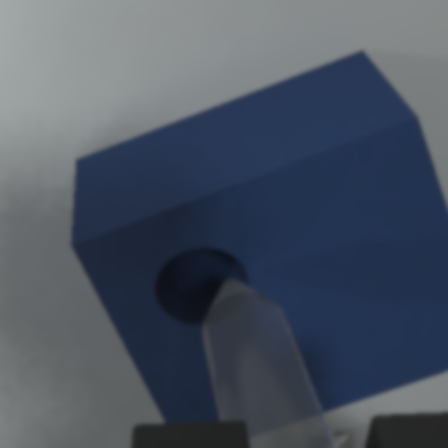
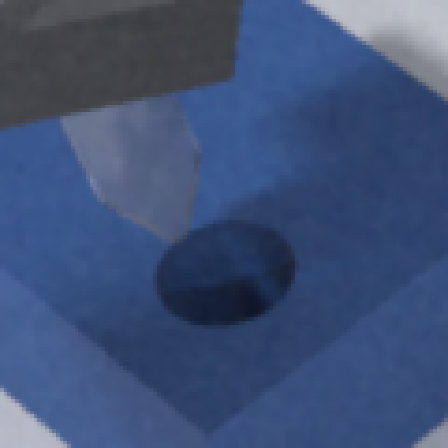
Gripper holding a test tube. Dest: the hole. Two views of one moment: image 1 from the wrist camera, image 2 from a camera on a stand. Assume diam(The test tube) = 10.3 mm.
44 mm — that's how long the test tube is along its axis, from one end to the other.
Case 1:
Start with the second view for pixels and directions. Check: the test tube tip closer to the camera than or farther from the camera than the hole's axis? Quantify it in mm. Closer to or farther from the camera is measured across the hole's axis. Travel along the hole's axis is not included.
Farther, 2.8 mm
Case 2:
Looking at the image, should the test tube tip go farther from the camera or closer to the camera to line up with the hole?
Closer
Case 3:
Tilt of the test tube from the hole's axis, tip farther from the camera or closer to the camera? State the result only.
Farther
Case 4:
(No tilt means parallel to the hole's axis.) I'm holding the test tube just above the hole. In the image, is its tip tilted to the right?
Yes
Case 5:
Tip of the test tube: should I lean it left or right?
Left.
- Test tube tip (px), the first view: (231, 287)
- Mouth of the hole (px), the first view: (202, 287)
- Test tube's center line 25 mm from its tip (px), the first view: (275, 431)
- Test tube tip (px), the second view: (176, 231)
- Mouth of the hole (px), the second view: (225, 272)
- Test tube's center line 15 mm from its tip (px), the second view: (128, 129)
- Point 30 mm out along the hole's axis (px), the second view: (185, 42)
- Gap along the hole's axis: 3.9 mm
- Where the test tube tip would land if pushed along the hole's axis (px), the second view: (181, 259)
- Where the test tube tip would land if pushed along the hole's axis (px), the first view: (227, 267)
